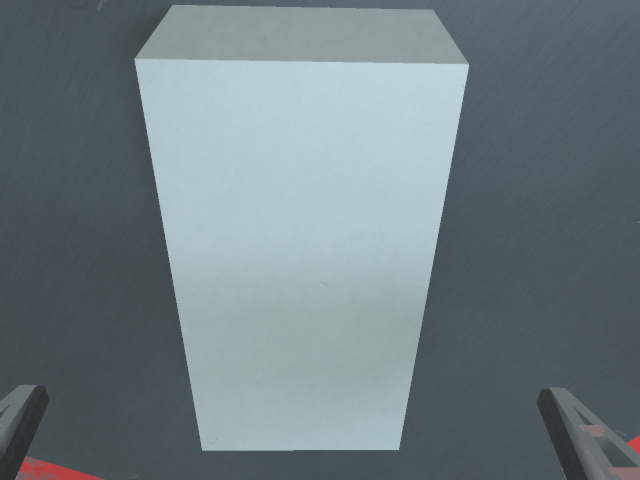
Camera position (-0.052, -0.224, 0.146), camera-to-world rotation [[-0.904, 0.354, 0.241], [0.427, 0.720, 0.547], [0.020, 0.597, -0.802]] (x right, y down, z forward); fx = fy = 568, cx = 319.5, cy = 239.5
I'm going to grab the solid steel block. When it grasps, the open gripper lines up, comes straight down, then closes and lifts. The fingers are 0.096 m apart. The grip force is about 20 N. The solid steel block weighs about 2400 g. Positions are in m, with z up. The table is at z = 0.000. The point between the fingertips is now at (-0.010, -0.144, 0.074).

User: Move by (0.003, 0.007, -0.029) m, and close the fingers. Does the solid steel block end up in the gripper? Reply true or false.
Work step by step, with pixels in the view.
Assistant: Open fingertips: (101, 314) and (495, 318)
Their height above the table: 0.046 m
Way in: clear.
Between the pads: nothing. They close 0.007 m short of it.
Answer: false

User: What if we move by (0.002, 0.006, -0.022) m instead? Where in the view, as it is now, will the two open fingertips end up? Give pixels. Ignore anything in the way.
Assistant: (93, 329) and (503, 333)

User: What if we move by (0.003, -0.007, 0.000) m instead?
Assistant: (8, 375) and (513, 378)
